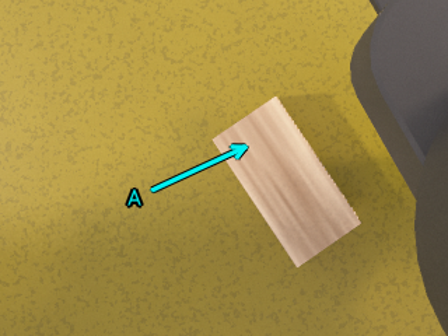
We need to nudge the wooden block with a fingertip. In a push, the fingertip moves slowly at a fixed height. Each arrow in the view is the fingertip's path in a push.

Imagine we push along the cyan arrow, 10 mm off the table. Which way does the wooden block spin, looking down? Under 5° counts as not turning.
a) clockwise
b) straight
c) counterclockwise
a
